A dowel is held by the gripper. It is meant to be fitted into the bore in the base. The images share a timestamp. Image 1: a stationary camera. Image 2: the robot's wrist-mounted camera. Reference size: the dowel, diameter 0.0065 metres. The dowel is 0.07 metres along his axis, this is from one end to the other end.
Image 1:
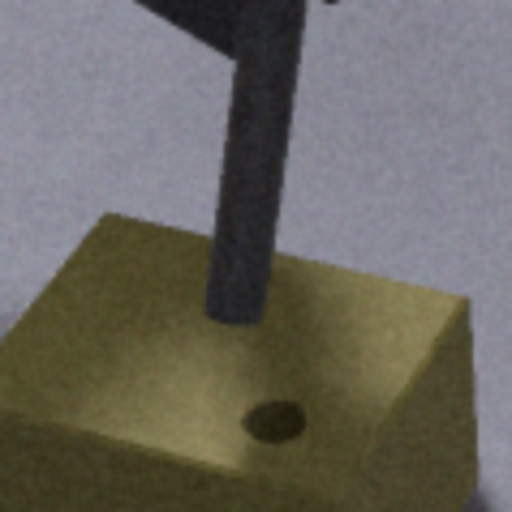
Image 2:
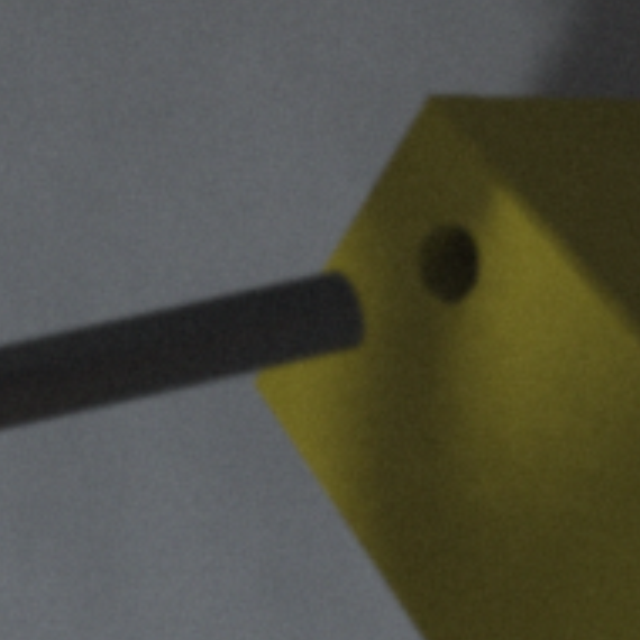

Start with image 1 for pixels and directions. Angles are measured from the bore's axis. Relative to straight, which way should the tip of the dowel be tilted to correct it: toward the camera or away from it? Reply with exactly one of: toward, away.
away

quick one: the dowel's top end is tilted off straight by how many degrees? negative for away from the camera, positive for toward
-14.8°

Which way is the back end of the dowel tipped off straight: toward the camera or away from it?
The back end is tipped away from the camera.

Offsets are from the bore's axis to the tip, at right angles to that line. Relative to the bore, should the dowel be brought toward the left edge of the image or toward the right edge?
It should be brought toward the right edge.

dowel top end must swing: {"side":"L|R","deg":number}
{"side":"L","deg":12.8}

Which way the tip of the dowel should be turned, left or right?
It should be turned to the right.

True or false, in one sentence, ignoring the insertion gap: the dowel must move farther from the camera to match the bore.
False, it must not move farther from the camera.

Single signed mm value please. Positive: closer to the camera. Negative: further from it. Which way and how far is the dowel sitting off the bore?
-3

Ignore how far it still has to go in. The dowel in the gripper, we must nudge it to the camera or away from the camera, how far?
To the camera, 3 mm.
